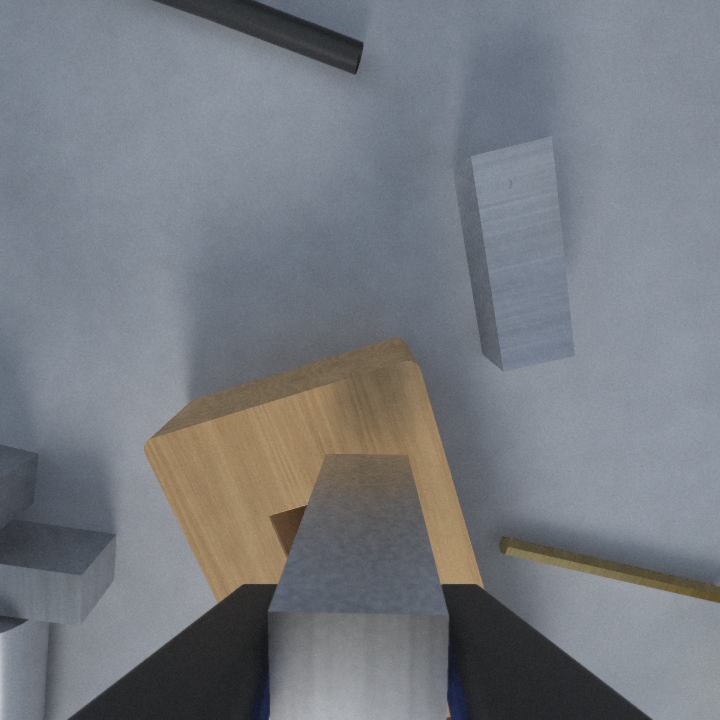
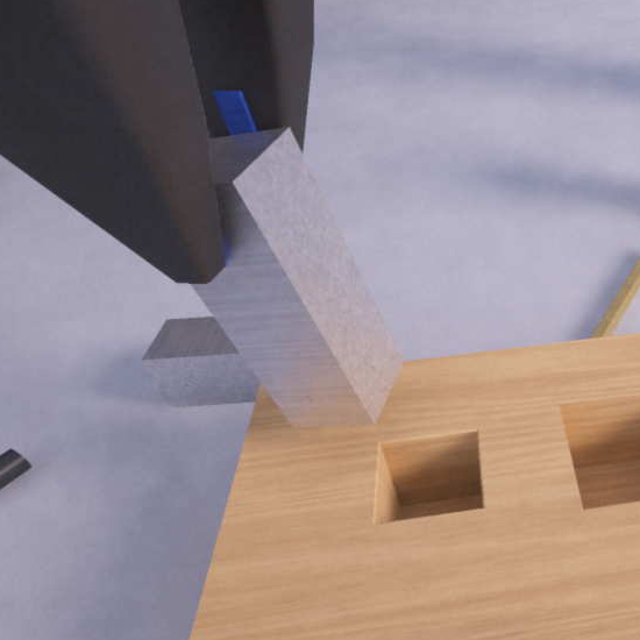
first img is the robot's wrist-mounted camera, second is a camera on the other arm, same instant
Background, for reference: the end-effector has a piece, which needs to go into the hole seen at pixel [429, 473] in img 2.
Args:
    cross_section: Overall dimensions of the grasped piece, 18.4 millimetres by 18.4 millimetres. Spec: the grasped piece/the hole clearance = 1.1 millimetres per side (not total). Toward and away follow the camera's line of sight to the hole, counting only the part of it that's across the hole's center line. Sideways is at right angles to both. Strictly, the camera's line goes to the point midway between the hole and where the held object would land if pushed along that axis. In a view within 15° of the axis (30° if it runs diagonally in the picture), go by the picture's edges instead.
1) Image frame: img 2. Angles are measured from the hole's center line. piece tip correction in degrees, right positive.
-9
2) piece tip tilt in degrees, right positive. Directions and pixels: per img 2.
9
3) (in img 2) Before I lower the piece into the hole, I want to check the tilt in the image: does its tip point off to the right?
Yes
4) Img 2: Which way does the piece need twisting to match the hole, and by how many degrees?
Counterclockwise, 18°
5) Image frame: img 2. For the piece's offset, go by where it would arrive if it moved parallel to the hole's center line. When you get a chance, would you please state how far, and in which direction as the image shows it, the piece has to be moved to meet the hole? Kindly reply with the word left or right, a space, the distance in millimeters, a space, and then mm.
right 10.5 mm
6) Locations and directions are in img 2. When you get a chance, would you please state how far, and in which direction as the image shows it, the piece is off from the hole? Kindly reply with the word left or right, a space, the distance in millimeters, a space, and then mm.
left 10.5 mm
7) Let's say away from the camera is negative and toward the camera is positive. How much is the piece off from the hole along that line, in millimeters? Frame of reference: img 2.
-19.6 mm
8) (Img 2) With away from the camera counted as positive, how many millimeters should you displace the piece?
-19.6 mm
